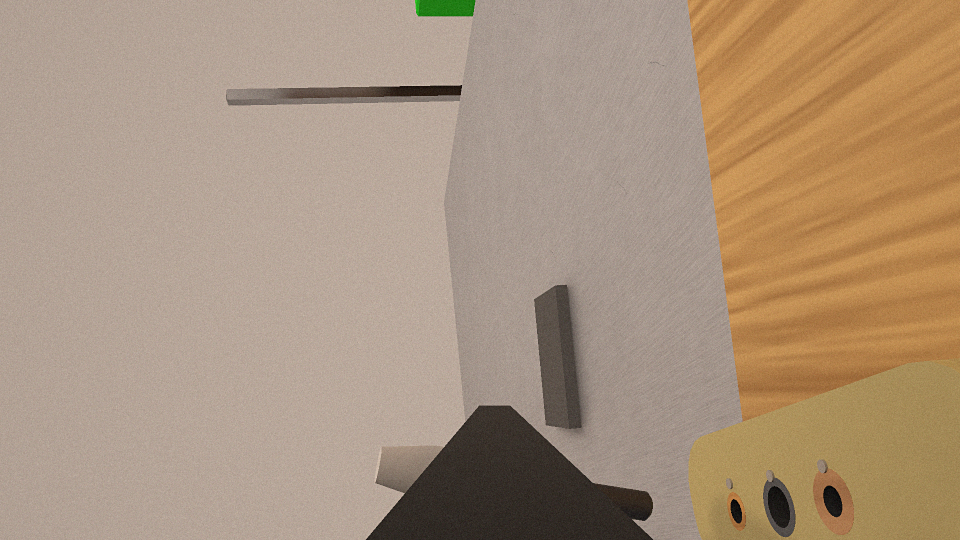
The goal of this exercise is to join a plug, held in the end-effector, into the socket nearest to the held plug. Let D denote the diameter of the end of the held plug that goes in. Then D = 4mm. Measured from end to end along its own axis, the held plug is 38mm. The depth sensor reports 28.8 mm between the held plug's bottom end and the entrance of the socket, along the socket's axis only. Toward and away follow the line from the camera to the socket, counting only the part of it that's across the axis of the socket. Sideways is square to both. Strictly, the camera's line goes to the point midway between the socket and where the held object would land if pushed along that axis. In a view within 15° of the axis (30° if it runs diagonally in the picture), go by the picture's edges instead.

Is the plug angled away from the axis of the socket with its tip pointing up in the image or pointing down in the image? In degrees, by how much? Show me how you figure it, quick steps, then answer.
Tip at (648, 506)
30 mm back along its center line: (440, 474)
If it were straight, that would be at (435, 529)
The difference has a component of 53.7 px up in the image
At about 7.82 px/mm, that's 53.7 / 7.82 = 6.9 mm
Its rear end leans asin(6.9 / 30) = 13° that way, so its tip points down in the image
Answer: down, 13 degrees

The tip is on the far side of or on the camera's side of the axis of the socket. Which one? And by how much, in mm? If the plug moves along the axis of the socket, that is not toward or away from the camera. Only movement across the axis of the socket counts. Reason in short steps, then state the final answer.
Tip at (648, 506), socket at (832, 501)
Gap along the axis ≈ 28.8 mm
Pushed straight in, it lands at (836, 486)
Its miss has a component of 7.1 px towards the camera
Scale that way ≈ 3.96 px/mm
Offset = 7.1 / 3.96 = 1.8 mm
Answer: camera's side, 1.8 mm

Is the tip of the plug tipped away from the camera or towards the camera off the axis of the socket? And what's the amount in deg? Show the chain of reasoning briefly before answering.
If it were straight, the plug would be seen about 70° from end-on
It's seen about 65° from end-on
Its rear end leans 70 - 65 = 5° towards the camera, so its tip points away from the camera
Answer: away, 5 degrees
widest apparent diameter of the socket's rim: 33 px
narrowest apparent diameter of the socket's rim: 17 px
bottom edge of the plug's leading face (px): (648, 517)
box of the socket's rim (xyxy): [823, 485, 842, 517]
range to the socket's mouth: 12.3 cm
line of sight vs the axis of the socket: 58 degrees
